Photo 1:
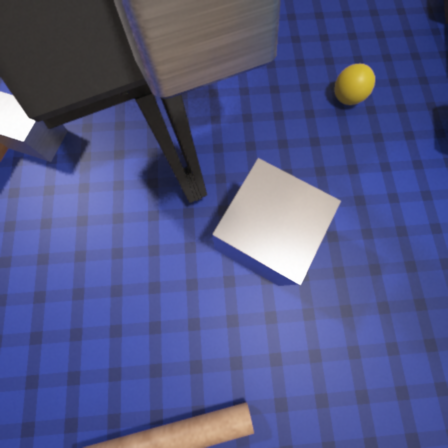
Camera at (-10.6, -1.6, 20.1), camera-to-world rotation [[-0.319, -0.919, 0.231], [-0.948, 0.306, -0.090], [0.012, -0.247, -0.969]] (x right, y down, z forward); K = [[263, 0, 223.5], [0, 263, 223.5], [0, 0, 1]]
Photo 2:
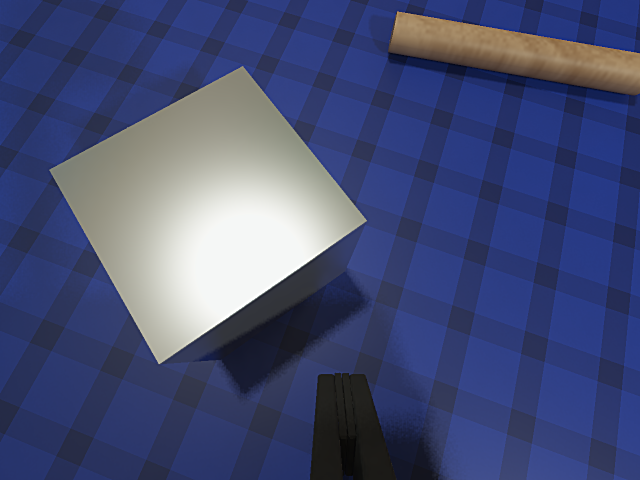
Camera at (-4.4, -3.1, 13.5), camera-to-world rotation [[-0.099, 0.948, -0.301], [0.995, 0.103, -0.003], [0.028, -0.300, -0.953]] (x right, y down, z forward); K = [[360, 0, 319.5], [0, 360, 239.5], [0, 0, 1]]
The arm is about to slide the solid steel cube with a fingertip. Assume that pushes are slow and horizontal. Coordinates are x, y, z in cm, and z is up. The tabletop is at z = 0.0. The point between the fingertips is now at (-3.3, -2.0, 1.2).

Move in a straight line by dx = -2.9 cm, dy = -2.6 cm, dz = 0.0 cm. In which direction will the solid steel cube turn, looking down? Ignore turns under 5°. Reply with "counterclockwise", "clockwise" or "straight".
straight

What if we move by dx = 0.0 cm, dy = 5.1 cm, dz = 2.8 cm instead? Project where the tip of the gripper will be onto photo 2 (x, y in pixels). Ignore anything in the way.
(557, 423)

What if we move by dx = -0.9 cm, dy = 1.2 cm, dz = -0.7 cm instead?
(375, 363)
